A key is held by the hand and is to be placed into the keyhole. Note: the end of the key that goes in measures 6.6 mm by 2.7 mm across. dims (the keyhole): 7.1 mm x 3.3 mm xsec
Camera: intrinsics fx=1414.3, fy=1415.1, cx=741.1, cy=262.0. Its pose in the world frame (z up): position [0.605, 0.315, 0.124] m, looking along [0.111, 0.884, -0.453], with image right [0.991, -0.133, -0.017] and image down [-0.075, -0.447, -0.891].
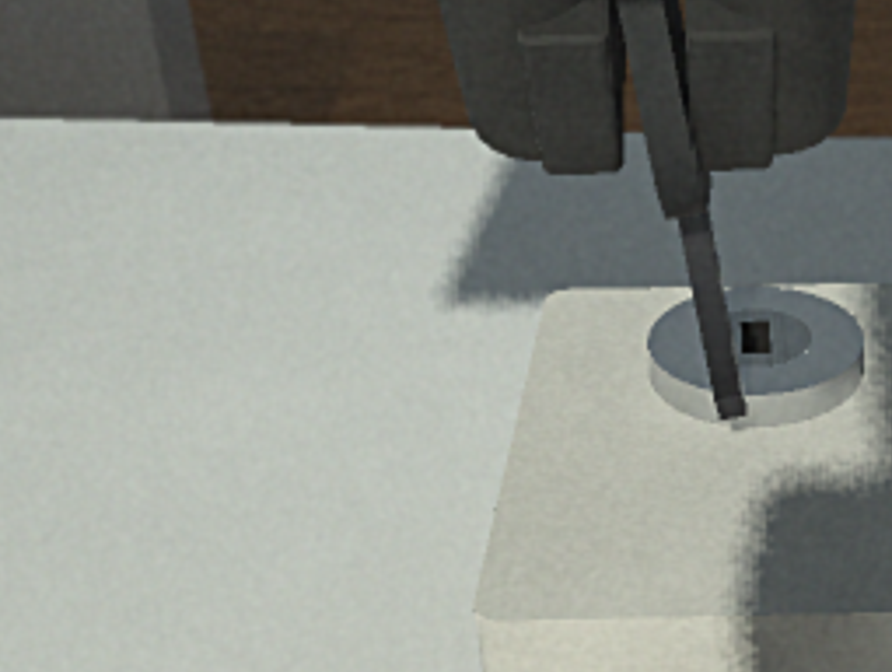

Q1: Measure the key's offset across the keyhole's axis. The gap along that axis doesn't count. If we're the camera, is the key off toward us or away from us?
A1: toward us

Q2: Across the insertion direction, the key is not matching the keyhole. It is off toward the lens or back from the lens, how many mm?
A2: Toward the lens, 18.1 mm.

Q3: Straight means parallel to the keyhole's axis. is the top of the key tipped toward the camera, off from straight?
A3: no

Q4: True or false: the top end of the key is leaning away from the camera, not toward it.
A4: True

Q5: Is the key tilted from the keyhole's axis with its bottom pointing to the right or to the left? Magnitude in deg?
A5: 9.6 degrees right

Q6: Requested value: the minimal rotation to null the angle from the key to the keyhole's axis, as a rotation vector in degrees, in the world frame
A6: [14, 8, 0]

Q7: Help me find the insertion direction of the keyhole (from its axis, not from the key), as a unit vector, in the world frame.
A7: [0.00, 0.00, -1.00]

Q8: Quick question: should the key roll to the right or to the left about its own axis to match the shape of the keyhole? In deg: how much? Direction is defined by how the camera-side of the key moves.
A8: 0.7 degrees left

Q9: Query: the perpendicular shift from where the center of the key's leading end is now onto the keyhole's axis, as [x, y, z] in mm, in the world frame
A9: [4.7, 17.7, 0.0]
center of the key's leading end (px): (733, 414)
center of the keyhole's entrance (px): (755, 337)
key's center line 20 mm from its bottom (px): (695, 221)
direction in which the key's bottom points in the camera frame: [0.18, 0.96, 0.23]
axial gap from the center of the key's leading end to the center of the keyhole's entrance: 1.6 mm
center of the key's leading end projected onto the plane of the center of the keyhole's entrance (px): (734, 428)
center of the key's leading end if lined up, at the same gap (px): (755, 324)
